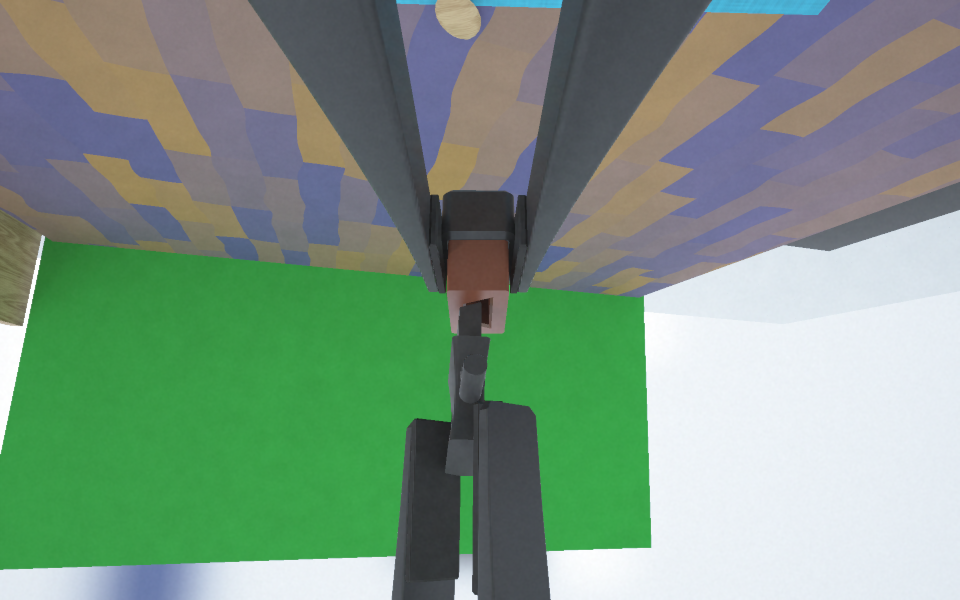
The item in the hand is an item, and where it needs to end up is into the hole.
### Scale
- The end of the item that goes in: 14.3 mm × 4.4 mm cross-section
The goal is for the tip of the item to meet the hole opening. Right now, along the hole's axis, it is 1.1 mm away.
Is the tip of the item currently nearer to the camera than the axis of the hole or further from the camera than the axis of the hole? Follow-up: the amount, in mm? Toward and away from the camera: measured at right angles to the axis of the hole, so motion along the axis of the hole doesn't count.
0 mm
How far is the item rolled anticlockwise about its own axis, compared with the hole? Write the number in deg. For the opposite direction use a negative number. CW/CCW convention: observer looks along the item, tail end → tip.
-5
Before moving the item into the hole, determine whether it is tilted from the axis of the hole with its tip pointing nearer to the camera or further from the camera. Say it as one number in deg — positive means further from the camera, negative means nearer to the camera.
8
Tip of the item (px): [468, 318]
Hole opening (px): [477, 313]
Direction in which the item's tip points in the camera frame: [0.00, -0.84, 0.54]
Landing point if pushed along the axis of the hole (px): [468, 313]
